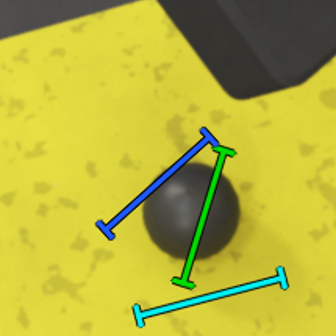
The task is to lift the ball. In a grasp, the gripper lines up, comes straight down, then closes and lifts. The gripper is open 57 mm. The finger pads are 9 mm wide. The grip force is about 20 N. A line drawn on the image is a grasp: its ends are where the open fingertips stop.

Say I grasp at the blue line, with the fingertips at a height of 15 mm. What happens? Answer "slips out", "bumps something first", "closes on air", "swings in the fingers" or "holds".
slips out
